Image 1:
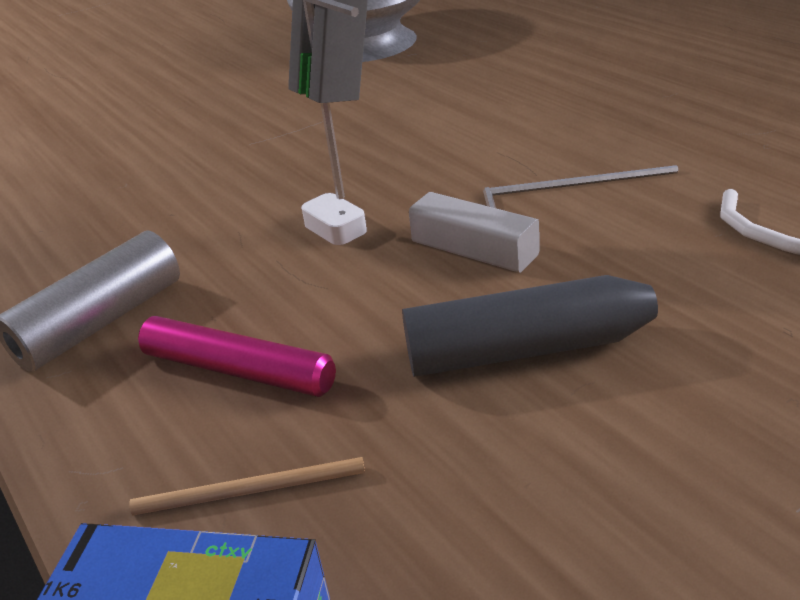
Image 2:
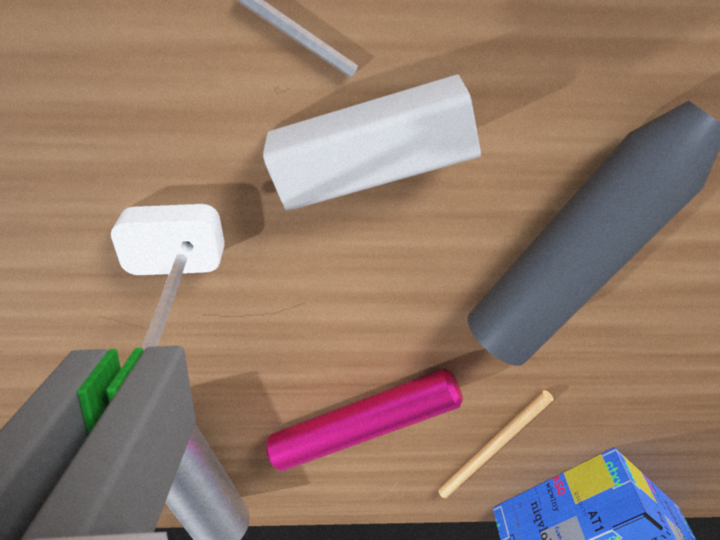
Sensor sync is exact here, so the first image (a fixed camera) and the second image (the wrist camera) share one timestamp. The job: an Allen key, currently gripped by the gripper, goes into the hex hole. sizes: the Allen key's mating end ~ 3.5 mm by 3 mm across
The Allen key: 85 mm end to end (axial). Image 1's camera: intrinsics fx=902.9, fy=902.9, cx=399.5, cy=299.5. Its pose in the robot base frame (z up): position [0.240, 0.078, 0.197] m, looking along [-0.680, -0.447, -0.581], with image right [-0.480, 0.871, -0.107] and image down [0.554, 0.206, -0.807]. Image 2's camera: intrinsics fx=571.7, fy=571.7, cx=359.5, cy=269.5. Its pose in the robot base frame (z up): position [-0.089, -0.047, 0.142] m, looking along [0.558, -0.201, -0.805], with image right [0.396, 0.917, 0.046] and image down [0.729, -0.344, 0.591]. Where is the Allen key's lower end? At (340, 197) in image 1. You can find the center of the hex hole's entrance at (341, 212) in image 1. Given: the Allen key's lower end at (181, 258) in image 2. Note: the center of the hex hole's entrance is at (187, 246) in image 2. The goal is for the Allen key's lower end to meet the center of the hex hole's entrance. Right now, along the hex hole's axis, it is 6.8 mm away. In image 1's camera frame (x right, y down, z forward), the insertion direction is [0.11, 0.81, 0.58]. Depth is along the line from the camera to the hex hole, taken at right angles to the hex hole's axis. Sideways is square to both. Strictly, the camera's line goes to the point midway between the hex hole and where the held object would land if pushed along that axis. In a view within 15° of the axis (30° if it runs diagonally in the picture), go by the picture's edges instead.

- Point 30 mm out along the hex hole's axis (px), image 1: (330, 147)
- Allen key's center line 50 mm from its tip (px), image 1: (321, 83)
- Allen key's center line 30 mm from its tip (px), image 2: (153, 335)
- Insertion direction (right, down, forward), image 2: [-0.05, -0.59, 0.81]
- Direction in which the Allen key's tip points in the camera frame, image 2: [-0.05, -0.59, 0.81]
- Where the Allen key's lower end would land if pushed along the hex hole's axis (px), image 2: (186, 244)
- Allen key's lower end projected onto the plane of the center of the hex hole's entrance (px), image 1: (343, 212)

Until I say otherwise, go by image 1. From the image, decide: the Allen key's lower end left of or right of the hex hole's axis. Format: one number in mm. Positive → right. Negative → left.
0.7

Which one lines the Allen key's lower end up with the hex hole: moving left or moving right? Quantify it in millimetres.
Left, 0.7 mm

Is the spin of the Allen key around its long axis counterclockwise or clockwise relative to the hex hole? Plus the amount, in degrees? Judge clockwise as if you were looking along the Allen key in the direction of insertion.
0°

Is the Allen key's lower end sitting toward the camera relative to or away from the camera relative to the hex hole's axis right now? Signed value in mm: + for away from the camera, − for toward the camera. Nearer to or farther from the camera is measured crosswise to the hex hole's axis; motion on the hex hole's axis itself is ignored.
0.4
